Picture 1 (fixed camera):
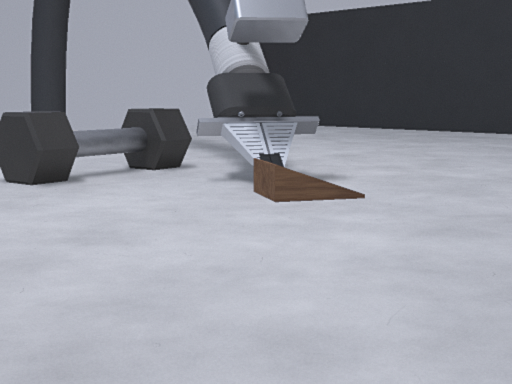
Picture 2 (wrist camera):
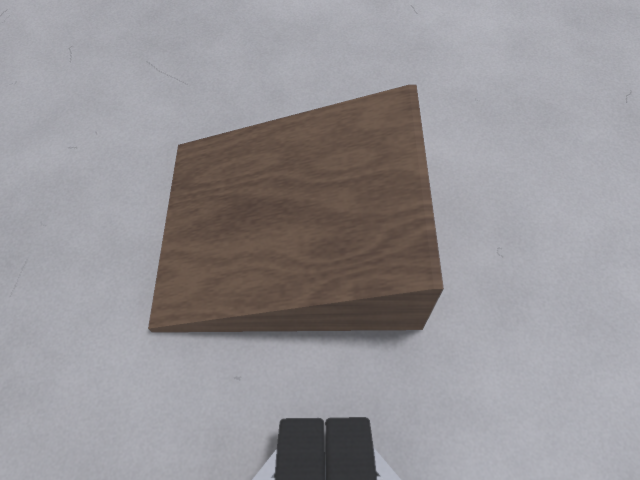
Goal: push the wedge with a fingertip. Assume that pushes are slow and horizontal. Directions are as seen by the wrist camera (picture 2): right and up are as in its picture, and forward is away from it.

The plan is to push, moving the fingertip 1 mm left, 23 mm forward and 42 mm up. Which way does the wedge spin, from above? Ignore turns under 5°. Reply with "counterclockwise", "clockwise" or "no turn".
no turn

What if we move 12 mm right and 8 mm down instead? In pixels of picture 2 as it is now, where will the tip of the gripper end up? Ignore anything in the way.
(380, 471)
